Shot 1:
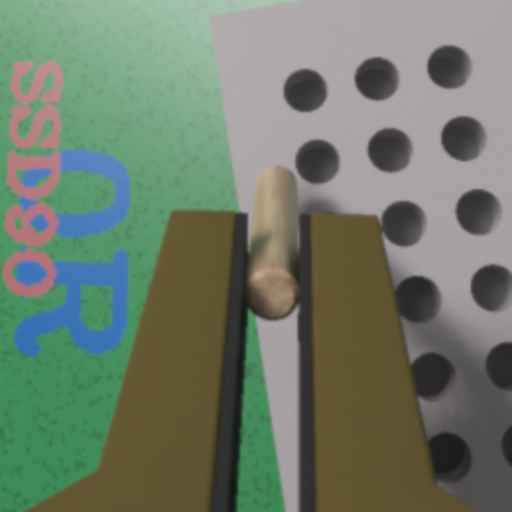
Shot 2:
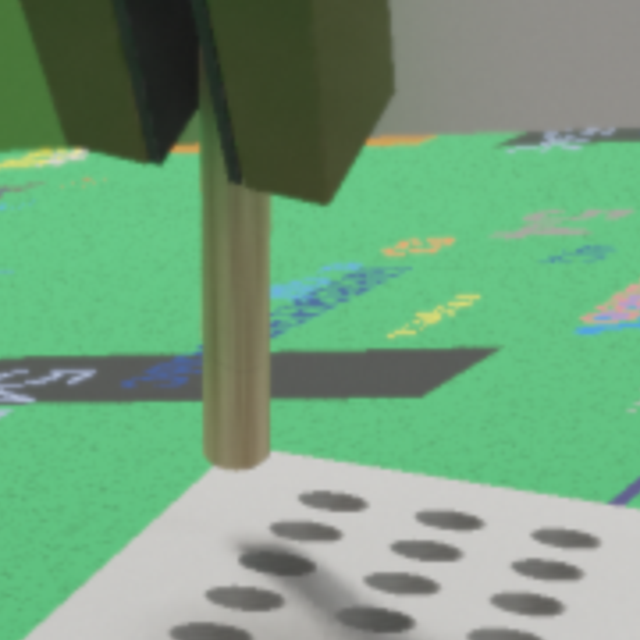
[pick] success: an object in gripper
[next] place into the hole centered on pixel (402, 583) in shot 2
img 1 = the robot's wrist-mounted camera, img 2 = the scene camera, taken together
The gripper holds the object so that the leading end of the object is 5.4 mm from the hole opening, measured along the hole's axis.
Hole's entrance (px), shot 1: (404, 223)
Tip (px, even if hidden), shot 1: (277, 184)
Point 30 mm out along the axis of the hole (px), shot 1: (421, 204)
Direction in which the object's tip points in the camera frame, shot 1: [0.09, -0.13, 0.99]
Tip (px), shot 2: (237, 457)
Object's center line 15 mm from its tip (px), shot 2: (236, 278)
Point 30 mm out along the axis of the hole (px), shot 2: (454, 165)
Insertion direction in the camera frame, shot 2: [-0.14, 0.97, 0.19]
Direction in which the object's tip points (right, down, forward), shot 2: [-0.08, 0.86, 0.51]
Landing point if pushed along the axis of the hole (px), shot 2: (229, 529)
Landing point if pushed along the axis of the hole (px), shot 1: (279, 188)
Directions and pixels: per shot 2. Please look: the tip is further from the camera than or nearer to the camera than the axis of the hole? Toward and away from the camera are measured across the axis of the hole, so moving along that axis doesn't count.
Further
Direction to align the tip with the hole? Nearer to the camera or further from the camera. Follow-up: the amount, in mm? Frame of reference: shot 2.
9.1 mm nearer
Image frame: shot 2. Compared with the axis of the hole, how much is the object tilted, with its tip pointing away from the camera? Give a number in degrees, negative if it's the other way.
19
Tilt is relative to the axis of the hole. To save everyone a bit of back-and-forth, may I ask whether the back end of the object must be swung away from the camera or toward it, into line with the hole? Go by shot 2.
Away
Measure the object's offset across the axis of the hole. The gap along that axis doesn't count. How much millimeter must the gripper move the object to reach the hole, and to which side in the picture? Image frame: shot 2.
12.6 mm to the right
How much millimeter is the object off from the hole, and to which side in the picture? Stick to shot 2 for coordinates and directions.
12.6 mm to the left
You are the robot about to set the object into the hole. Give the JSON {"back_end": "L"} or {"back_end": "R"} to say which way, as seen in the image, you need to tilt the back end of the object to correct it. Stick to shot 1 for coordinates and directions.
{"back_end": "L"}
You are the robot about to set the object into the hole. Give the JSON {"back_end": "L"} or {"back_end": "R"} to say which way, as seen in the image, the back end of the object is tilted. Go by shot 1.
{"back_end": "R"}
